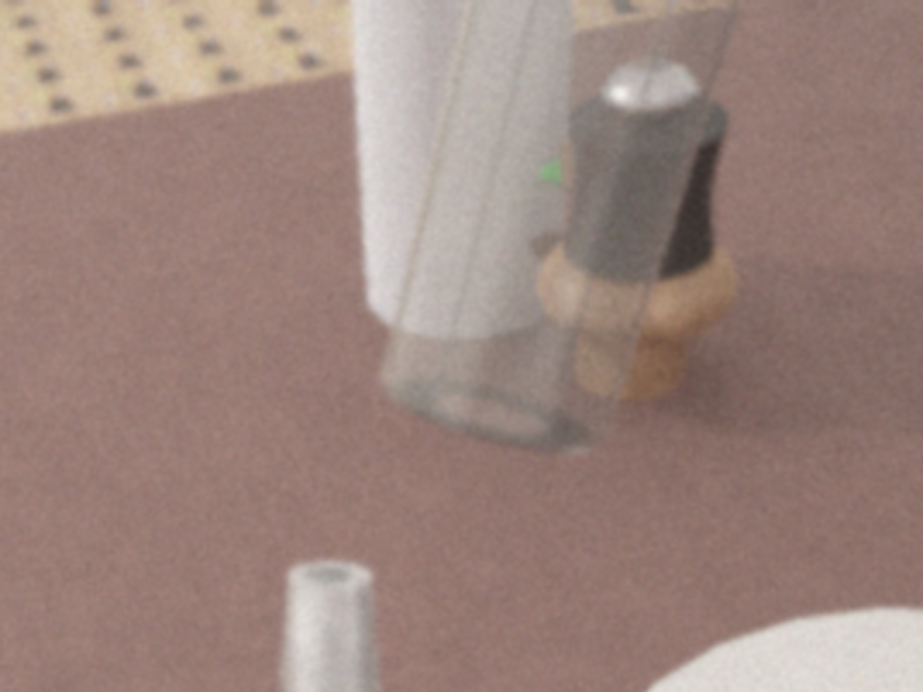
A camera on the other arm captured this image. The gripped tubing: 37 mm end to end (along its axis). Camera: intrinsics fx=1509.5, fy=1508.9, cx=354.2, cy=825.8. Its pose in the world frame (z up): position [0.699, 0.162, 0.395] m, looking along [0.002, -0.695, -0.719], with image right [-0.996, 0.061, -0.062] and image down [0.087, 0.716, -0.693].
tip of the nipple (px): [329, 575]
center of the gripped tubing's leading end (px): [491, 413]
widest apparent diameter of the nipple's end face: 80 px
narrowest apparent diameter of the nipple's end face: 26 px
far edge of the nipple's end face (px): [332, 563]
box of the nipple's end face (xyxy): [289, 563, 370, 588]
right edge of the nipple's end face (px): [370, 576]
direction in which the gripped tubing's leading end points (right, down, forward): [-0.22, 0.85, 0.49]
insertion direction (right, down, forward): [-0.01, 0.88, 0.47]
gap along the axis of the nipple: 6.4 mm
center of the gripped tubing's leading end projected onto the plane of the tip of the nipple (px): [484, 570]
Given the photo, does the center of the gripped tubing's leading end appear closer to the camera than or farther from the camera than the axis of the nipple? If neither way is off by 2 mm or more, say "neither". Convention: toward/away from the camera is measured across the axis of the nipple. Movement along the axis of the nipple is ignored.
neither
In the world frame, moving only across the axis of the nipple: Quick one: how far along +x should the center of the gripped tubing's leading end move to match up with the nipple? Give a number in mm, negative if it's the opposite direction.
+6.4
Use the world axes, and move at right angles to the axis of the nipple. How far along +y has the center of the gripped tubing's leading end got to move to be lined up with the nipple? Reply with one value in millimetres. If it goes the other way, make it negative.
+0.4
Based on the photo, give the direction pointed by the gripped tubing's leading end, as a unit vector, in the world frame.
[0.29, 0.25, -0.92]
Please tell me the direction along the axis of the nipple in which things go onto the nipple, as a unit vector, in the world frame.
[0.09, 0.31, -0.95]
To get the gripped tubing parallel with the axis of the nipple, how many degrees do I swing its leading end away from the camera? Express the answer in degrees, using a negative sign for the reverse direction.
-2
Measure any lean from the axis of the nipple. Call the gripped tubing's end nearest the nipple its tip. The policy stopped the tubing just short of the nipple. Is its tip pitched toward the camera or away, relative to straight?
Its tip is pitched away from the camera.
